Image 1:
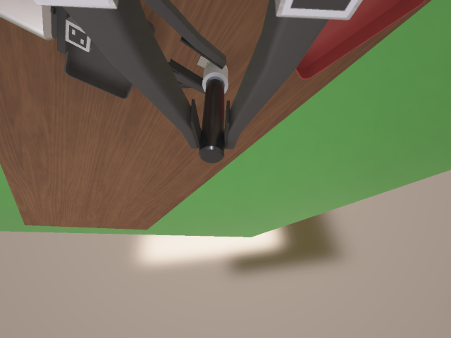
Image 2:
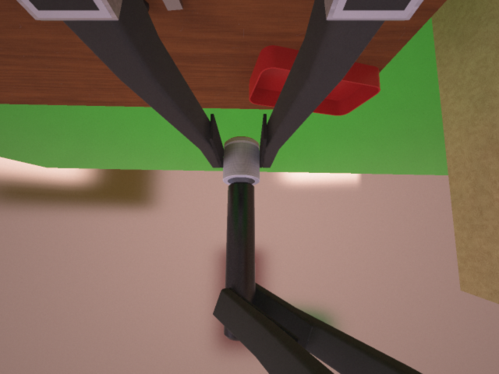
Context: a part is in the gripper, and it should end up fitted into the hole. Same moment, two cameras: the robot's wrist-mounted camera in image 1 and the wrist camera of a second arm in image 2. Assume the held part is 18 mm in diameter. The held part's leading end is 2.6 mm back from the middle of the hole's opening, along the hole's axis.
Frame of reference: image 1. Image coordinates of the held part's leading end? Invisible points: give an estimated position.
[215, 87]
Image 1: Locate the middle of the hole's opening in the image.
[215, 85]
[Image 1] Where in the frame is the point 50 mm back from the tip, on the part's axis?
[213, 120]
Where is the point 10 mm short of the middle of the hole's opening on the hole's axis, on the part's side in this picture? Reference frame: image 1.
[214, 91]
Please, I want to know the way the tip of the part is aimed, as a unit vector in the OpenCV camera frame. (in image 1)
[0.00, -0.81, 0.59]
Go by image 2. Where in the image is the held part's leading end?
[241, 185]
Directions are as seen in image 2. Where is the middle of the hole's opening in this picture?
[241, 181]
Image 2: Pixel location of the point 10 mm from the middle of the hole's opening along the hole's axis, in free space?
[241, 195]
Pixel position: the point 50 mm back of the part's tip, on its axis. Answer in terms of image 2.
[240, 263]
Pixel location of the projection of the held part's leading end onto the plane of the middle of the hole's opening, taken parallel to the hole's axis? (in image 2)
[241, 181]
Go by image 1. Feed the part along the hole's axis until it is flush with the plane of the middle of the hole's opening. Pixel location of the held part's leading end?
[215, 85]
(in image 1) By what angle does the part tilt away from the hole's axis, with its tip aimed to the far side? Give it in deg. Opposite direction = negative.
0
